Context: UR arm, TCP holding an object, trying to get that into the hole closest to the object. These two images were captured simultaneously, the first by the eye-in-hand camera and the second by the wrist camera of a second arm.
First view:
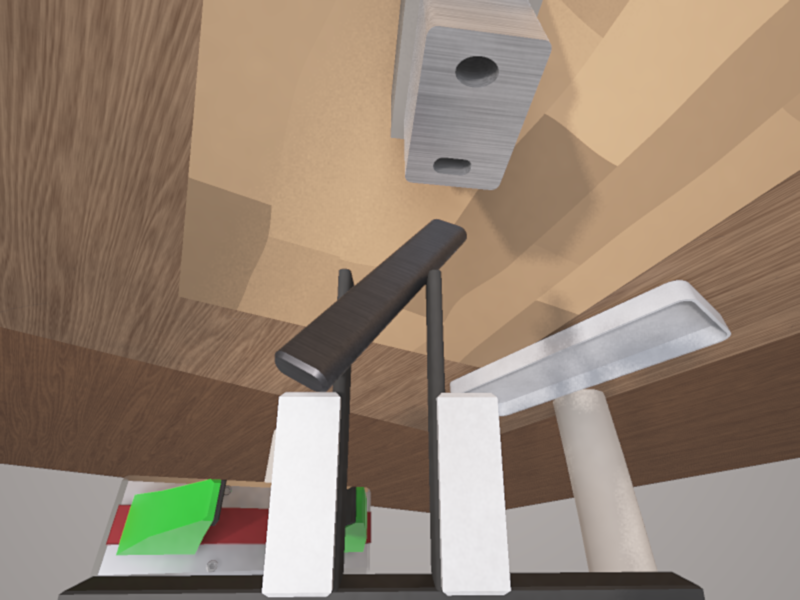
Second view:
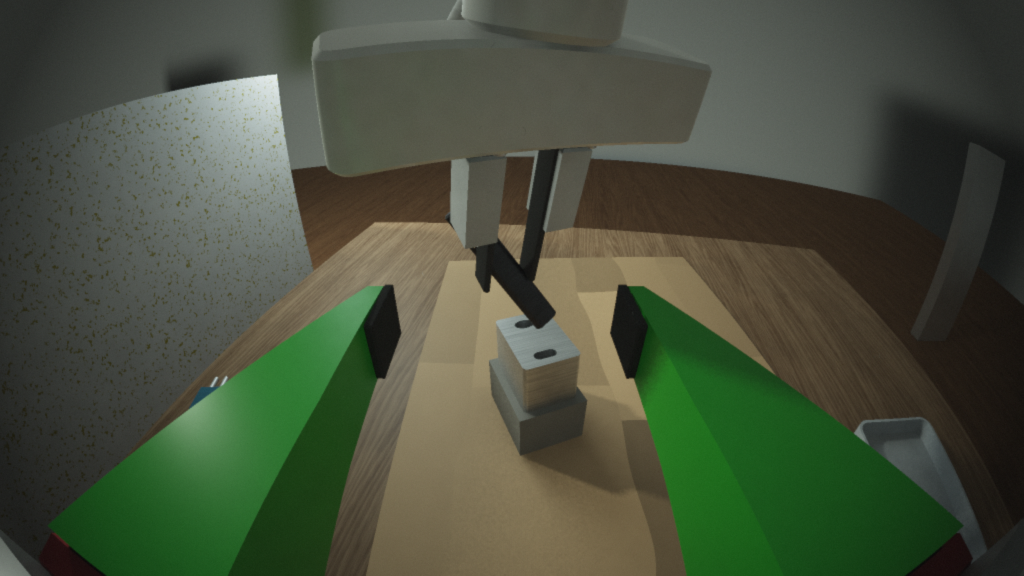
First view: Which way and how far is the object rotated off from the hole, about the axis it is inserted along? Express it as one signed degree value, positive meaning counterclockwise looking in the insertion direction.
+5°
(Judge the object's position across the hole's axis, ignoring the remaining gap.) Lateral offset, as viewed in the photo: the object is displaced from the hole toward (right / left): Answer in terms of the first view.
Left
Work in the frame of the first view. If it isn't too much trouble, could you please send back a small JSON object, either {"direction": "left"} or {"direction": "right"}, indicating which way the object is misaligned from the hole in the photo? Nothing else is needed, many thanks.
{"direction": "left"}
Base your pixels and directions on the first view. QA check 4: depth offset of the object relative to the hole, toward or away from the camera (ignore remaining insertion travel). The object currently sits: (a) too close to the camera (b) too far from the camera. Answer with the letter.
b
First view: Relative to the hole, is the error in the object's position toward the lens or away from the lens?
Away from the lens
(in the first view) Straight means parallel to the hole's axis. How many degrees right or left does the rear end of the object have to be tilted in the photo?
25° right.
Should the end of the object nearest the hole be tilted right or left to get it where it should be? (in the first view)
left
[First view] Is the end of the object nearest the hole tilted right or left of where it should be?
right
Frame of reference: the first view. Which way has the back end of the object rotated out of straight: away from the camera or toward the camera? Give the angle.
Toward the camera, 24°
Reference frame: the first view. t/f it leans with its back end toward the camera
true
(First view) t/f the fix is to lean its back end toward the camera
false
